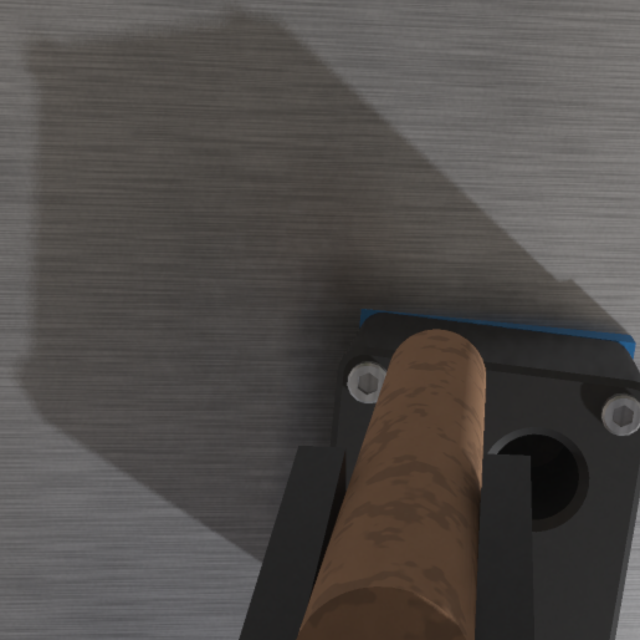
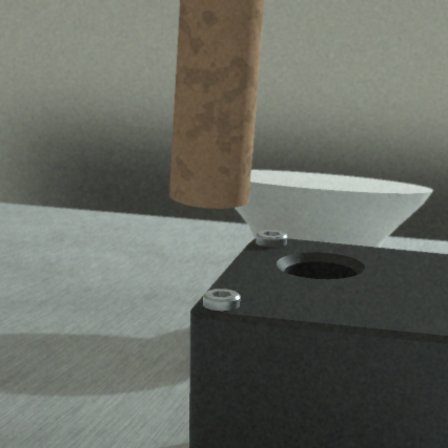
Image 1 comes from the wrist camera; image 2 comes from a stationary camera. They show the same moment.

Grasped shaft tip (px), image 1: (436, 377)
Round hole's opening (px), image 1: (534, 480)
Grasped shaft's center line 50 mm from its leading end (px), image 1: (416, 486)
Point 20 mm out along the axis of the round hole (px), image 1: (538, 516)
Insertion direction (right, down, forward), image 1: [0.04, -0.28, 0.96]
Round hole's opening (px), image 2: (320, 265)
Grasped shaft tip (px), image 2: (209, 197)
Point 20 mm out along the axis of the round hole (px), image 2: (325, 171)
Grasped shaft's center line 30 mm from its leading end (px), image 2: (219, 39)
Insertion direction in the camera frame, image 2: [-0.07, 0.94, 0.33]
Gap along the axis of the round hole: 17 mm
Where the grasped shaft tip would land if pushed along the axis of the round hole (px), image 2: (208, 283)
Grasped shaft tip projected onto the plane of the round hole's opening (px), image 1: (441, 356)
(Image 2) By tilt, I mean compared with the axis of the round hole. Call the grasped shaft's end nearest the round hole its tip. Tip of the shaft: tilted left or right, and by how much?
Left by 3°
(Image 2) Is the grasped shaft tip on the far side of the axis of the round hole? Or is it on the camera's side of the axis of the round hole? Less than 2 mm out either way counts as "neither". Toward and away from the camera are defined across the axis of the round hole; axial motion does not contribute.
Camera's side
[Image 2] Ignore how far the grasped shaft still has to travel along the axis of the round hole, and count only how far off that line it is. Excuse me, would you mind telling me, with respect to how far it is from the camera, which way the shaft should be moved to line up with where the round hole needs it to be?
Farther from the camera
